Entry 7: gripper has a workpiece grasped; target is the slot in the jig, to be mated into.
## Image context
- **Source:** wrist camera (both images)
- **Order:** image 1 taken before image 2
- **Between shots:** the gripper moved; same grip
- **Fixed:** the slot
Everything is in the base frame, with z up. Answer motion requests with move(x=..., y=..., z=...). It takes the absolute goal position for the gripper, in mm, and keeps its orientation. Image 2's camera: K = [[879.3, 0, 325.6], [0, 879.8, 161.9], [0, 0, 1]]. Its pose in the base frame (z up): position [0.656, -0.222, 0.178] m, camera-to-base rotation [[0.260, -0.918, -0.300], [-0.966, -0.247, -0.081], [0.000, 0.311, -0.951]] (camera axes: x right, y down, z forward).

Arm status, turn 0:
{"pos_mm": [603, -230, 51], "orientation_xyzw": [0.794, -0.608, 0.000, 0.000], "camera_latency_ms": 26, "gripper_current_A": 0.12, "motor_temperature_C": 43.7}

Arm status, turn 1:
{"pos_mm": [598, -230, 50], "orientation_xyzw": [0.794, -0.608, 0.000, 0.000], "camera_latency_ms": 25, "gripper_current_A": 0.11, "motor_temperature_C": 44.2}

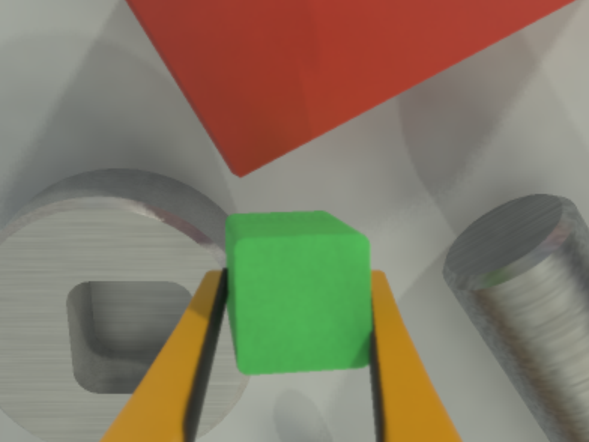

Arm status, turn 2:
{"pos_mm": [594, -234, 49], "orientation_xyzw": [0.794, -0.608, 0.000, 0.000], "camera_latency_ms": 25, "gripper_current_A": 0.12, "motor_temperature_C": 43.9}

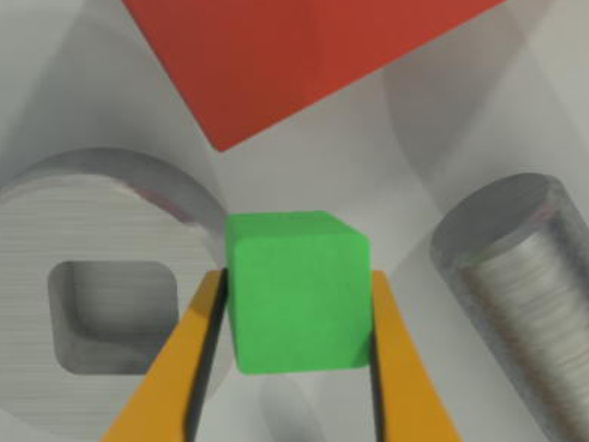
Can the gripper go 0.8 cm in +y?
move(x=594, y=-226, z=49)

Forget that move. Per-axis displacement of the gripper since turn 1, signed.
[-4, -4, -1]

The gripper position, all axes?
[594, -234, 49]
